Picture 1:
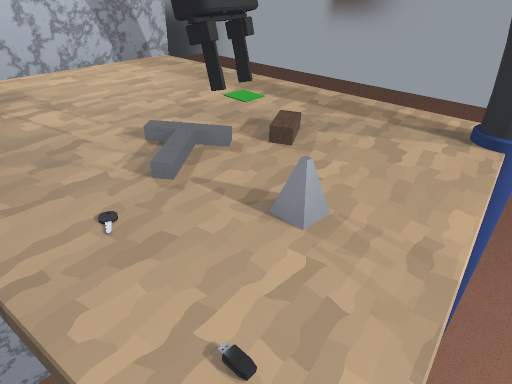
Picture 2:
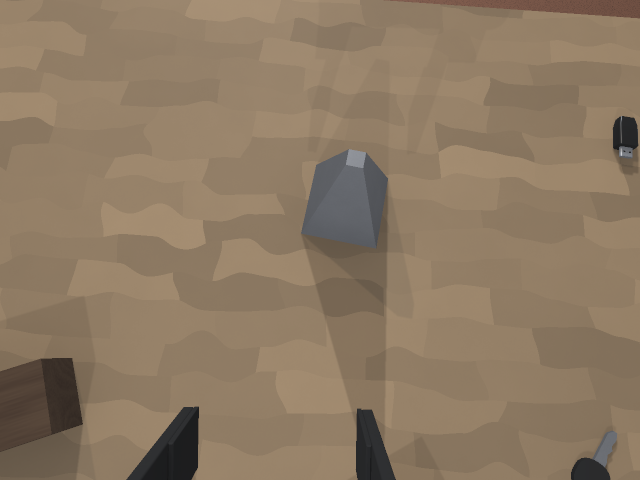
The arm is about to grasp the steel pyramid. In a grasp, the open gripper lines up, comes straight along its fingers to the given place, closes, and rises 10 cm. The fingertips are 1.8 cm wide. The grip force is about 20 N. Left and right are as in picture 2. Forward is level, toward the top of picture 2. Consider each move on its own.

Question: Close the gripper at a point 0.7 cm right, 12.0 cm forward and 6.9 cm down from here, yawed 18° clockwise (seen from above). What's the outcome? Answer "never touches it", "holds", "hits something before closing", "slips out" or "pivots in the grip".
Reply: hits something before closing

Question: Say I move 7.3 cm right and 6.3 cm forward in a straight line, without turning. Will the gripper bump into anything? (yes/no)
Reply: no

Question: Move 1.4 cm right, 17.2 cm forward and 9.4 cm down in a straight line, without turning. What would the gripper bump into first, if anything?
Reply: The steel pyramid

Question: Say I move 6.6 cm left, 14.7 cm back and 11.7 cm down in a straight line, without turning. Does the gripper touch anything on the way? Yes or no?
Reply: Yes
